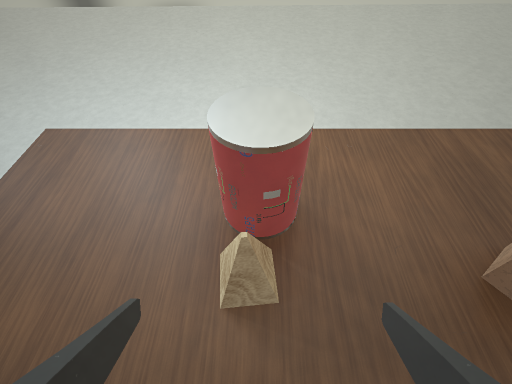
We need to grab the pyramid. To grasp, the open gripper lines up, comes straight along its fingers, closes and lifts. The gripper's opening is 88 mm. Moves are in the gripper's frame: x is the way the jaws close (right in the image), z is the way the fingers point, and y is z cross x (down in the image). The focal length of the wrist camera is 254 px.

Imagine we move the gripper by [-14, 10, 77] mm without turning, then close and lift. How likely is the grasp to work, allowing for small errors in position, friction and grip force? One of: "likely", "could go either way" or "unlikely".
could go either way

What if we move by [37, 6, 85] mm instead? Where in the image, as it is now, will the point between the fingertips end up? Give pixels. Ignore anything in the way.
[314, 240]

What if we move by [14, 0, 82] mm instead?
[281, 234]
